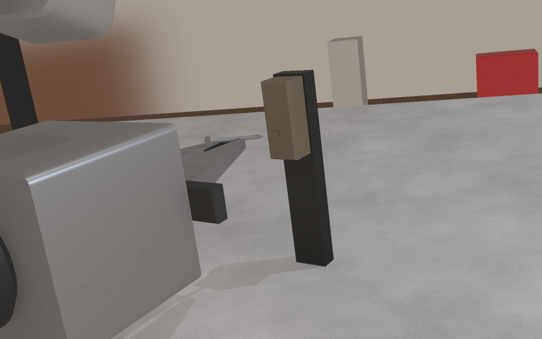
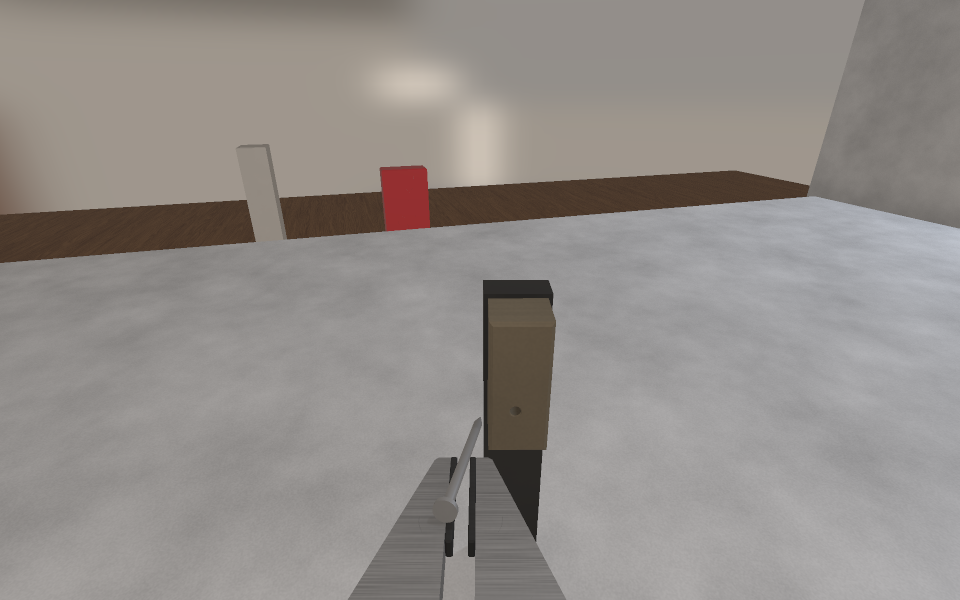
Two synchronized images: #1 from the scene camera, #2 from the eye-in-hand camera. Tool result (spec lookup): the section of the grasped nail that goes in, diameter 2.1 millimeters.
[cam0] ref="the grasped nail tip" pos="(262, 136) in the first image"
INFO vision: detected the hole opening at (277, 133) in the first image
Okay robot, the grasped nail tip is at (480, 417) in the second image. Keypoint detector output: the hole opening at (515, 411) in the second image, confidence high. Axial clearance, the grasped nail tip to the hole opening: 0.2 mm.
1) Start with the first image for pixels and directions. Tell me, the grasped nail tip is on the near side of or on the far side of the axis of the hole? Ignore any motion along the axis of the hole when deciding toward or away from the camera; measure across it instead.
Far side
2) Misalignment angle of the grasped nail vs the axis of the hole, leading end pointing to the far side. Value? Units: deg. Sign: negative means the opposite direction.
-6
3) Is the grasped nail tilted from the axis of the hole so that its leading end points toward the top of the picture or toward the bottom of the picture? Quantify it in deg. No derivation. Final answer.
Down, 14°
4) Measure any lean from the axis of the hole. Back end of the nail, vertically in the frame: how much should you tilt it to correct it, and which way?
14°, down
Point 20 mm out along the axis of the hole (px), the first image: (253, 144)
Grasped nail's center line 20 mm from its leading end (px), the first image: (231, 139)
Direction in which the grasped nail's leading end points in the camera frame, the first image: [0.70, -0.10, 0.71]
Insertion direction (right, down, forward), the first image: [0.54, -0.30, 0.78]
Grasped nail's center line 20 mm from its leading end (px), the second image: (462, 464)
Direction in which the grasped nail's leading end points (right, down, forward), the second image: [0.18, -0.24, 0.95]
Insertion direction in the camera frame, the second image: [0.00, -0.42, 0.91]
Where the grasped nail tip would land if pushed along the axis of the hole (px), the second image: (480, 416)
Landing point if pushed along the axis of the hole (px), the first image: (263, 136)
